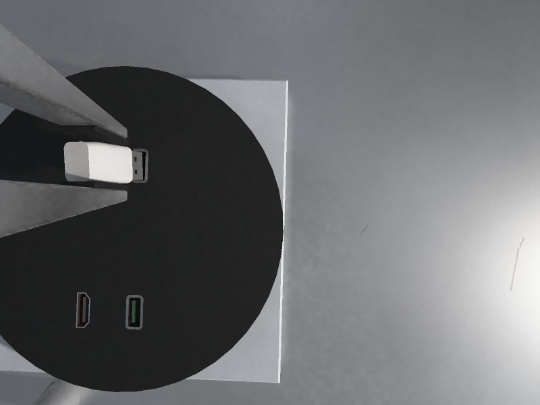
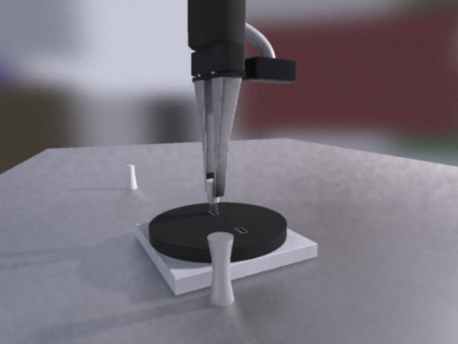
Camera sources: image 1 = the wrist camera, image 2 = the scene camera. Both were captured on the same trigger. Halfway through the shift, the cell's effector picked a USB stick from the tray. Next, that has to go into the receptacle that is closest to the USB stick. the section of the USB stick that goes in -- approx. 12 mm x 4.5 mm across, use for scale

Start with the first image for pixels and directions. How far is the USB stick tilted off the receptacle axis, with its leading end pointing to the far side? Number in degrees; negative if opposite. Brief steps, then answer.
If it were straight, the USB stick would be seen about 25° from end-on
It's seen about 30° from end-on
Its back end leans 30 - 25 = 5° to the far side, so its leading end points to the near side
=> -5
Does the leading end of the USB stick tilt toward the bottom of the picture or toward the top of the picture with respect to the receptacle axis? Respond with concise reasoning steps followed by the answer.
Leading end at (137, 166)
30 mm back along its center line: (91, 163)
If it were straight, that would be at (99, 155)
The difference has a component of 9.9 px toward the bottom of the picture
At about 2.91 px/mm, that's 9.9 / 2.91 = 3.4 mm
Its back end leans asin(3.4 / 30) = 7° that way, so its leading end points toward the top of the picture
=> up
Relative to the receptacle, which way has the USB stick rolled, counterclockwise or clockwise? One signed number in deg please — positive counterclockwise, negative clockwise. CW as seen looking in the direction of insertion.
+2
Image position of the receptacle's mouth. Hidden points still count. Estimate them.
(139, 165)
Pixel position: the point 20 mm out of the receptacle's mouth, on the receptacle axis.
(116, 159)
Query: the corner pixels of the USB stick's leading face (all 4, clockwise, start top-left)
(132, 152), (142, 152), (143, 179), (133, 180)
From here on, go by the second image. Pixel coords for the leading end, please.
(213, 211)
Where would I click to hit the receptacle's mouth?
(213, 212)
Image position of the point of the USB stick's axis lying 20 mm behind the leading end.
(212, 194)
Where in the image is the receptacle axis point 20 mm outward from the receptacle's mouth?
(213, 195)
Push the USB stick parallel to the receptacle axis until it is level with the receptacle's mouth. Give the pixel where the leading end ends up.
(213, 212)
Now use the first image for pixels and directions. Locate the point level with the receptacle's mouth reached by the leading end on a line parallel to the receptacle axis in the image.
(139, 166)
